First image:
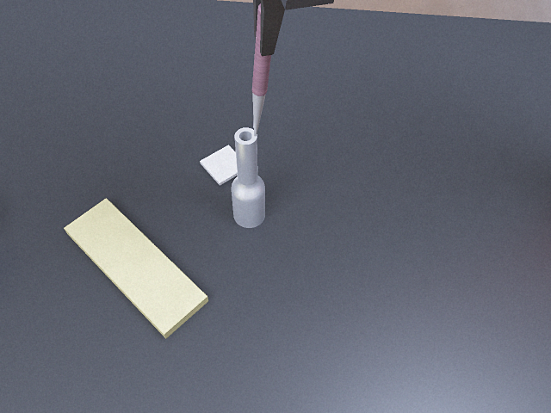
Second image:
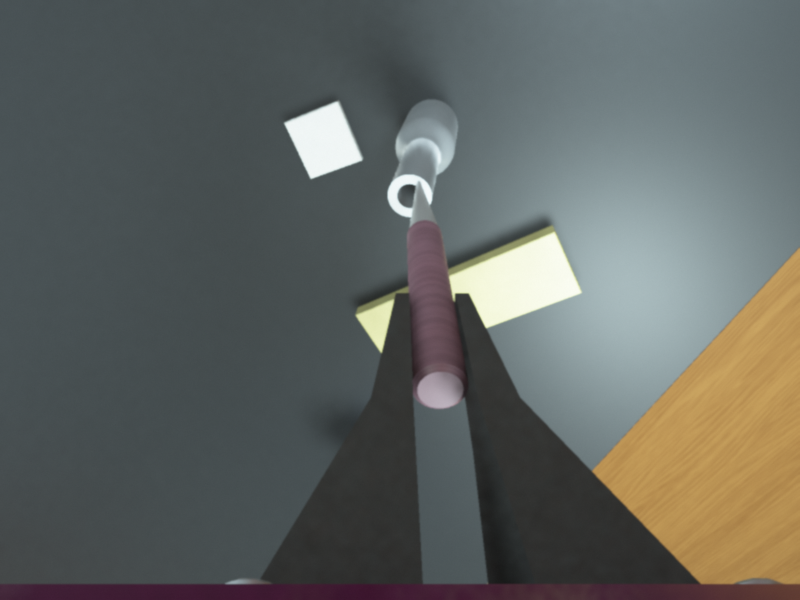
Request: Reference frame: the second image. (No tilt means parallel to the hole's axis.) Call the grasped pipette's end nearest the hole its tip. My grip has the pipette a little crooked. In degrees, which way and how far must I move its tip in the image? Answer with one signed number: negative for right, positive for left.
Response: -6°
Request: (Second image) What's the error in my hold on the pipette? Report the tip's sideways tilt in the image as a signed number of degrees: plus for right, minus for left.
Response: -6°
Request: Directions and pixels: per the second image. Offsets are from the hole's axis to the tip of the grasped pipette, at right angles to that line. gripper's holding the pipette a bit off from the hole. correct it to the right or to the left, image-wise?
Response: to the left
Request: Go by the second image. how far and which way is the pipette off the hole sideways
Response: 1.8 mm right
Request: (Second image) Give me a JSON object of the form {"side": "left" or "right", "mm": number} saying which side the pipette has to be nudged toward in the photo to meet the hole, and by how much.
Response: {"side": "left", "mm": 1.8}
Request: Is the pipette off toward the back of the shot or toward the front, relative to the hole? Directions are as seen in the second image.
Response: Toward the front
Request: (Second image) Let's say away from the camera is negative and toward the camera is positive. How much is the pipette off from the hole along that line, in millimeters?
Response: +7.0 mm
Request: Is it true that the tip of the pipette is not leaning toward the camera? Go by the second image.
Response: Yes
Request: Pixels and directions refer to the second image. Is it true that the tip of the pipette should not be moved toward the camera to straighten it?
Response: No
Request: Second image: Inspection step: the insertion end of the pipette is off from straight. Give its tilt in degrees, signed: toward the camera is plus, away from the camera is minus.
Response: -4°
